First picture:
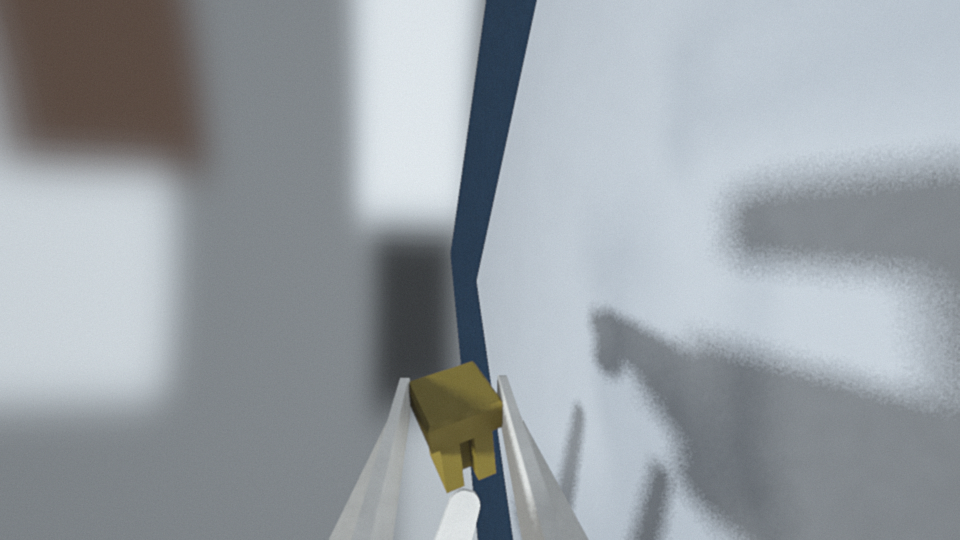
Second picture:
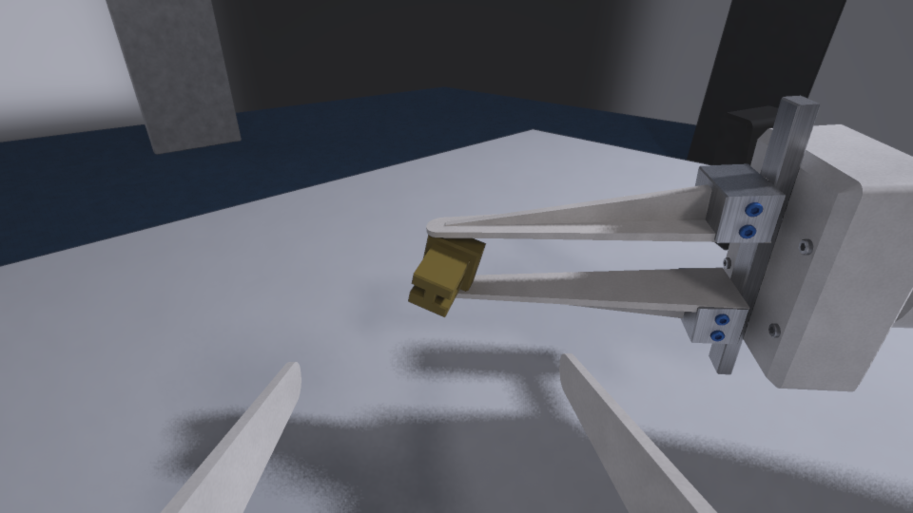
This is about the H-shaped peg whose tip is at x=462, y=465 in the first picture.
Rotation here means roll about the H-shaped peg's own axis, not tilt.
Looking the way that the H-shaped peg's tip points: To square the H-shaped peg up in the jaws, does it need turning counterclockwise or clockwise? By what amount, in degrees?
clockwise, 20 degrees
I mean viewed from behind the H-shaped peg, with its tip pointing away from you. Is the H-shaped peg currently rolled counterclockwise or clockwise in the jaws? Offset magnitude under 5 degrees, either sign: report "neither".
counterclockwise
